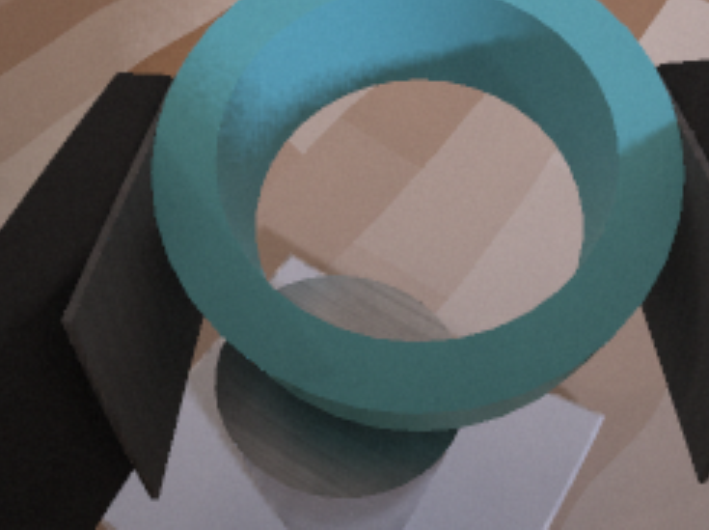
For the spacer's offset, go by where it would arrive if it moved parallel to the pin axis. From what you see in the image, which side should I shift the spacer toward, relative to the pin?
The left

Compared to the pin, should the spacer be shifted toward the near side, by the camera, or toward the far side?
Toward the near side, 16.2 mm.

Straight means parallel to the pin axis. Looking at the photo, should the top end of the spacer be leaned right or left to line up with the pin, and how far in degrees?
Right, 4°

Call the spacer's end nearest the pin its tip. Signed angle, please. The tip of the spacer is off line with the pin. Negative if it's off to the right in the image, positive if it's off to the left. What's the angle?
-4°

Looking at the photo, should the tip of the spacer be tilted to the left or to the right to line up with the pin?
To the left.

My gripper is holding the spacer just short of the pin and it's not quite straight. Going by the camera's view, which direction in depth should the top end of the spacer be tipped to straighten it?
Away from the camera
